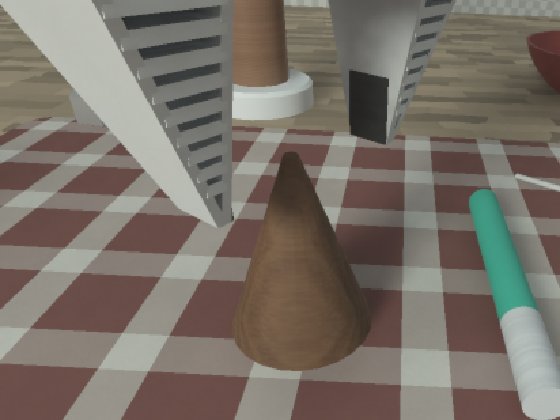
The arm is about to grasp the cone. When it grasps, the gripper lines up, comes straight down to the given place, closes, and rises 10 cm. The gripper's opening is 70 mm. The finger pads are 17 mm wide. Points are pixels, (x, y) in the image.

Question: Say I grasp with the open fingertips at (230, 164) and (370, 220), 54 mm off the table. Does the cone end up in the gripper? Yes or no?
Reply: Yes
